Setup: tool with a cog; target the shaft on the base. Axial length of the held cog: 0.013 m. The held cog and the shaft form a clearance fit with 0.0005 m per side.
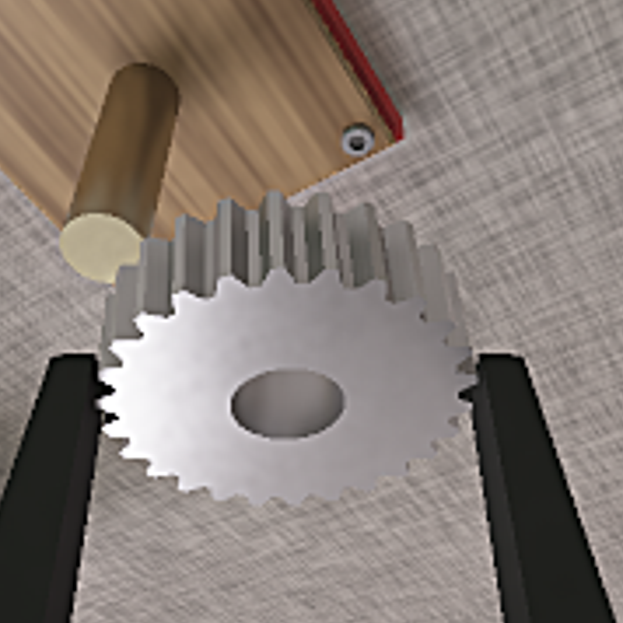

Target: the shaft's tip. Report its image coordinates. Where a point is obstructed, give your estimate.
[103, 249]
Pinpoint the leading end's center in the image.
[283, 331]
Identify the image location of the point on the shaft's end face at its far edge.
[100, 281]
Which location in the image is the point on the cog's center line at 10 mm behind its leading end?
[286, 389]
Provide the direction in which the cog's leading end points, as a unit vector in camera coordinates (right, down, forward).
[-0.05, -0.79, 0.61]
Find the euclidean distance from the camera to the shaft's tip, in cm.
15.1 cm
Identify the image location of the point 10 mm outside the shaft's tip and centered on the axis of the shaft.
[91, 291]
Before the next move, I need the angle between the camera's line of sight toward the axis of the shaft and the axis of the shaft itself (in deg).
40 degrees
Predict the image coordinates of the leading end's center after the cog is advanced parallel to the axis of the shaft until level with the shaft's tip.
[289, 225]
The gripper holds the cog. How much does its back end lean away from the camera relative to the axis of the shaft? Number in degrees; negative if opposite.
3
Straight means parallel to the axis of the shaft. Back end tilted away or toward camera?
away
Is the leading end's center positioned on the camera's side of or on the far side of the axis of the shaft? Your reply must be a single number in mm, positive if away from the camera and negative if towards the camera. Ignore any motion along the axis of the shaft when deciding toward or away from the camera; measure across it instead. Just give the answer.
-11.1
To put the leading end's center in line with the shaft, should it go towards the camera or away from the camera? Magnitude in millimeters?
Away, 11.1 mm
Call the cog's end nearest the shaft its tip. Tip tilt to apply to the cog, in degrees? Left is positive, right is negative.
-6°
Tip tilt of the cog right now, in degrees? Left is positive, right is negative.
+6°
